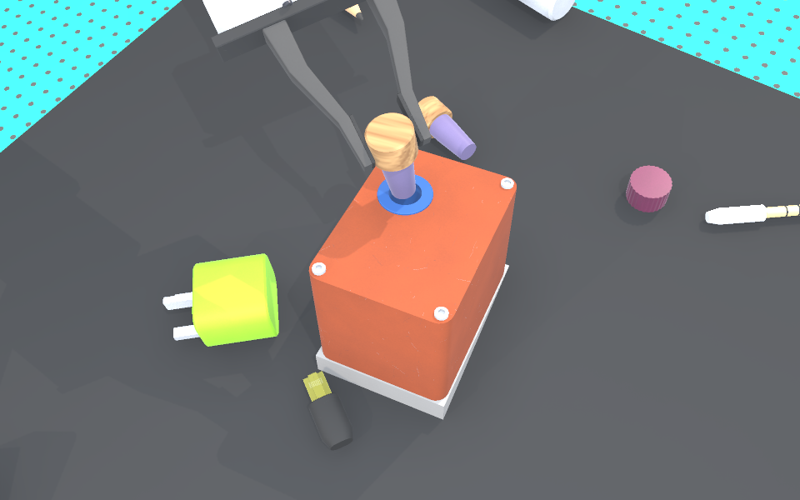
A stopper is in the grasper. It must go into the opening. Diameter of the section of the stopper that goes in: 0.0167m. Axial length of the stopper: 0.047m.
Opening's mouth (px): (405, 192)
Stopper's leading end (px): (403, 188)
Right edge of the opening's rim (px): (421, 192)
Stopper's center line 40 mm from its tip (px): (391, 139)
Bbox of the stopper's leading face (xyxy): [391, 178, 415, 199]
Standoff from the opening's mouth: 3.1 mm
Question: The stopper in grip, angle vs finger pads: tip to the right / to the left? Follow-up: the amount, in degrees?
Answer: 0°
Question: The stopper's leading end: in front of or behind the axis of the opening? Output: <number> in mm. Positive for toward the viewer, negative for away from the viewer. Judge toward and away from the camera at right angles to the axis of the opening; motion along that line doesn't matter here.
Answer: 0.1
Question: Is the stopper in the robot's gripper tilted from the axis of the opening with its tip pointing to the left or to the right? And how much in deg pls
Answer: Right, 8°
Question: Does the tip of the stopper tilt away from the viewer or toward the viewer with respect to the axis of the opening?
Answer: Away
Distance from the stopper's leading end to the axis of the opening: 0.9 mm
